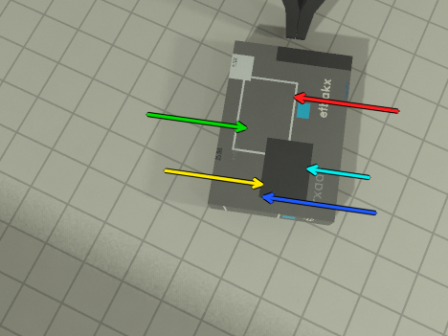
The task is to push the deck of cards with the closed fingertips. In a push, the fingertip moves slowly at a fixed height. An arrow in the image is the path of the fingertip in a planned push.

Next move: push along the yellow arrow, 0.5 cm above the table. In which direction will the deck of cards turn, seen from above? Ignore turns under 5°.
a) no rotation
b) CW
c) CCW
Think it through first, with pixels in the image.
The push goes from (165, 170) to (261, 184).
In the image, it goes mostly right.
The center of mass is at (281, 132).
The push's line passes below the center of mass.
Pushing right, below the center of mass, turns it counterclockwise.
Answer: c
